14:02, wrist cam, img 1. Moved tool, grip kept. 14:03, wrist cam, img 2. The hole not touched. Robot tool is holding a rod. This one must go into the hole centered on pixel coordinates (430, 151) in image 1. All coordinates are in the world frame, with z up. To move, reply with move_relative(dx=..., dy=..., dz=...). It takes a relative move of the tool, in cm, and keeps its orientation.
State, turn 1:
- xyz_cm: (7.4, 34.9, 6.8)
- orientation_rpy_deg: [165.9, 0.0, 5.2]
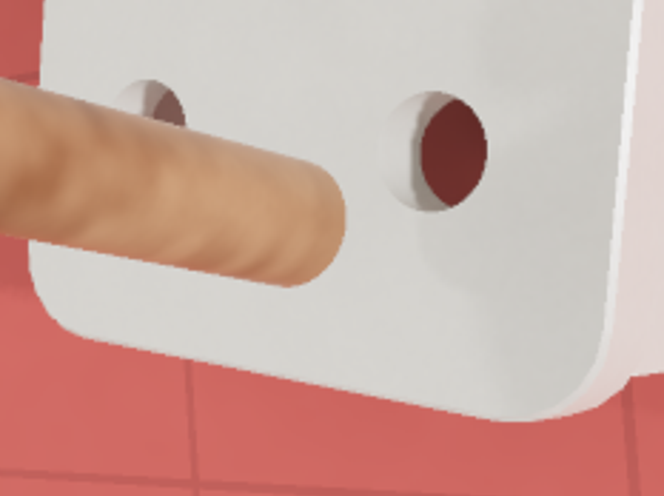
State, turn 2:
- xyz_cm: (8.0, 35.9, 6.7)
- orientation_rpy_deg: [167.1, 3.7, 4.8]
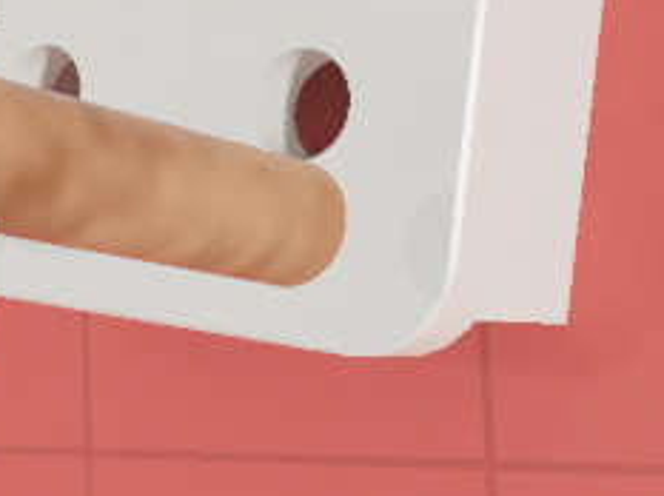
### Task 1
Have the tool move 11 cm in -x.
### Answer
move_relative(dx=-11.0, dy=0.0, dz=0.0)
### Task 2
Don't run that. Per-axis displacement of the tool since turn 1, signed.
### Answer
(0.6, 1.0, -0.1)
